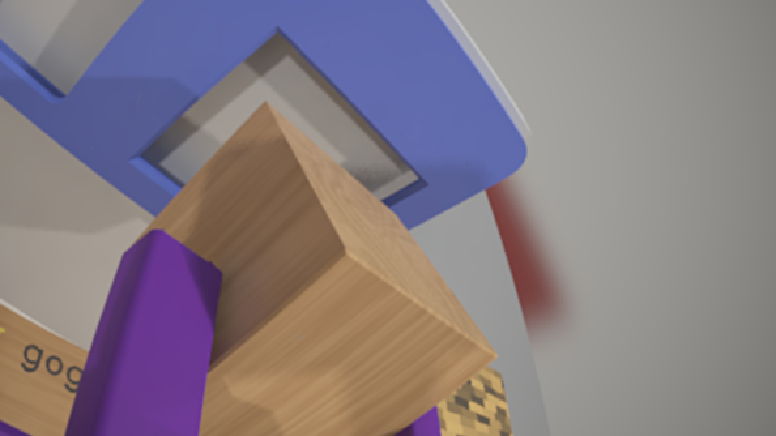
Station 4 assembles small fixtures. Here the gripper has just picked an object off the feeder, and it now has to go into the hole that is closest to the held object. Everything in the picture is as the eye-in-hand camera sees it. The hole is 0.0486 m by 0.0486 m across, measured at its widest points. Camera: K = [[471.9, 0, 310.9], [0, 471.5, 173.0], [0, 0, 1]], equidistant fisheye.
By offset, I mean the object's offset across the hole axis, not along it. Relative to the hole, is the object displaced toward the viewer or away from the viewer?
Away from the viewer
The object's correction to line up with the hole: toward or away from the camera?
Toward
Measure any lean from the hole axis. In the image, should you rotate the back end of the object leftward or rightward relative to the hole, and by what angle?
Leftward, 17°
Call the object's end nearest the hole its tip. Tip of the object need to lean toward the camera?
Yes
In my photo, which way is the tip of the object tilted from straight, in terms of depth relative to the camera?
Away from the camera
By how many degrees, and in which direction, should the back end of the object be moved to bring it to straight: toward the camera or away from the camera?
14°, away from the camera
